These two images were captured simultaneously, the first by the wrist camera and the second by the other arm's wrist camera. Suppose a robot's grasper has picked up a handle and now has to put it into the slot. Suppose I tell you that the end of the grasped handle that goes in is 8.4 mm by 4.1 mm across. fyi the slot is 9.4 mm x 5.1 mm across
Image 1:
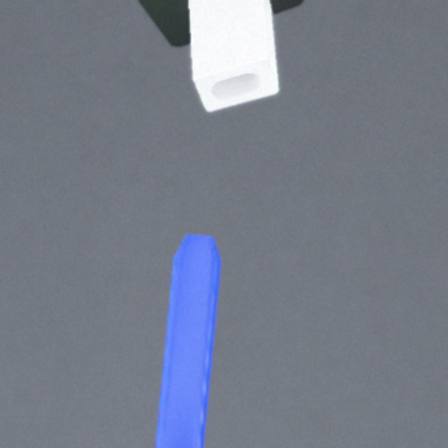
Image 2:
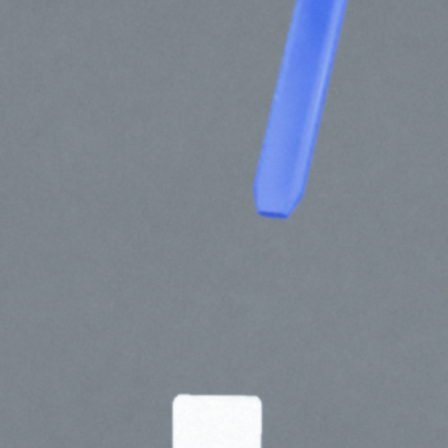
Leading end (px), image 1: [199, 237]
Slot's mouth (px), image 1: [236, 86]
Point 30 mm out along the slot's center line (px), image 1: [246, 225]
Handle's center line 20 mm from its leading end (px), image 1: [188, 347]
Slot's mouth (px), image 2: [217, 398]
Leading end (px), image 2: [272, 214]
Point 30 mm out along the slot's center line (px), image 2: [219, 216]
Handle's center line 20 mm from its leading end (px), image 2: [298, 101]
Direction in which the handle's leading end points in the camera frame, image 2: [-0.23, 0.97, -0.12]
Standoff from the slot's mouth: 30.3 mm
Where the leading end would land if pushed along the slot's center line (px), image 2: [269, 399]
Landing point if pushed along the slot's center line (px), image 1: [191, 99]
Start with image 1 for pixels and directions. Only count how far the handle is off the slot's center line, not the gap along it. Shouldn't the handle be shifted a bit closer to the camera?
Yes
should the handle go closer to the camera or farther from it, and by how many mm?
closer to the camera, 2.0 mm
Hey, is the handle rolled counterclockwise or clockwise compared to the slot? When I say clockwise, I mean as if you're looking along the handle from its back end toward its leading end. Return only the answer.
Clockwise
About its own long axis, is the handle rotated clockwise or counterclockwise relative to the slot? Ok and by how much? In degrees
18° clockwise
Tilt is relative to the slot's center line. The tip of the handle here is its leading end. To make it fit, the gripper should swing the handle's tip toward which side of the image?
Left
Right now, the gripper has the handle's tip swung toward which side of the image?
Right
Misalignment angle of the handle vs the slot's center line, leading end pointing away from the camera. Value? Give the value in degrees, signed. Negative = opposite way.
-16
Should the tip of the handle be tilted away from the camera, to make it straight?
Yes
